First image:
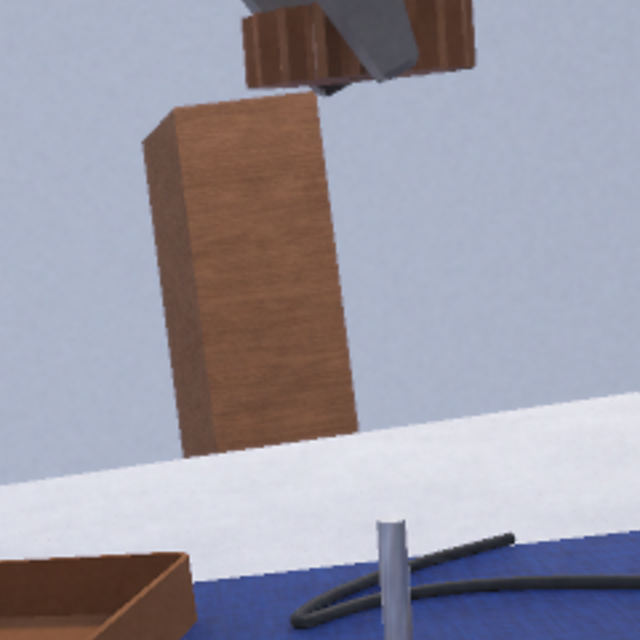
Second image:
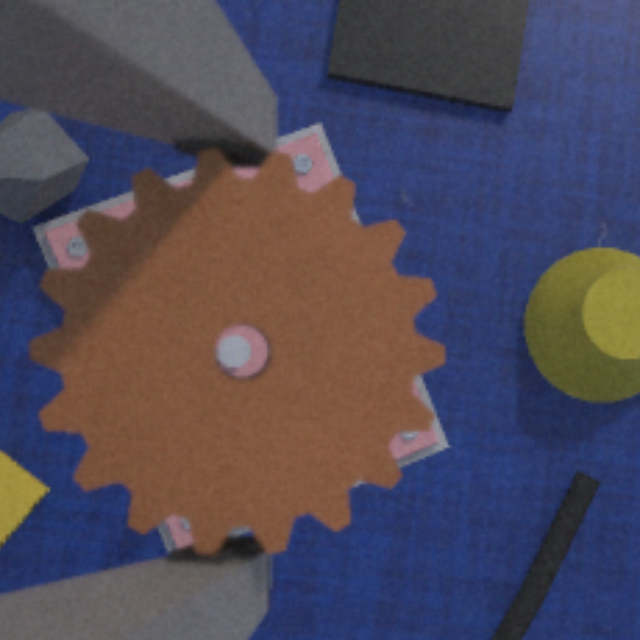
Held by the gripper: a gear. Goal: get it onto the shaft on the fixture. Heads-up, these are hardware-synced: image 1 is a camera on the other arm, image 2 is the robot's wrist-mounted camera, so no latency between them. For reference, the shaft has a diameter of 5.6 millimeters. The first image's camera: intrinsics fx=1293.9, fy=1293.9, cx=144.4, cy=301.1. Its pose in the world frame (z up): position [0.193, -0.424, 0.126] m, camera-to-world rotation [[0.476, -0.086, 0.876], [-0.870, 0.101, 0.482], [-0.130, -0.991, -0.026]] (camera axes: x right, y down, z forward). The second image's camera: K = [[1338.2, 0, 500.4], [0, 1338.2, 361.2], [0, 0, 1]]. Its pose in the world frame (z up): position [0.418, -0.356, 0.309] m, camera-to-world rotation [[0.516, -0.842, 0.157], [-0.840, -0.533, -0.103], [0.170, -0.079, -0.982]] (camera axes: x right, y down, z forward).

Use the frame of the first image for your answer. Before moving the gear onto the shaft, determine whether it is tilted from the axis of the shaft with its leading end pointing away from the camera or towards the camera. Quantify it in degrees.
1 degree away
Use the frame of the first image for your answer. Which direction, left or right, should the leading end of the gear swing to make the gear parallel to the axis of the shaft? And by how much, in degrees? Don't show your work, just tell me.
0 degrees
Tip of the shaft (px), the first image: (390, 518)
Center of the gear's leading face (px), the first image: (359, 78)
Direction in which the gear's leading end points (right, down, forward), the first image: [0.09, 0.99, 0.12]
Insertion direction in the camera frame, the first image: [0.09, 0.99, 0.11]
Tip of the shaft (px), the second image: (234, 351)
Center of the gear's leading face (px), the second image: (241, 351)
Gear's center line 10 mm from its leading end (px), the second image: (242, 352)
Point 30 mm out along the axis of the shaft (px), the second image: (236, 351)
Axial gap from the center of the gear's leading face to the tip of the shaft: 84.5 mm
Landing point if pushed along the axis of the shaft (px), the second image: (234, 351)
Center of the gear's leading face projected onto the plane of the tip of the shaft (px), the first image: (390, 518)
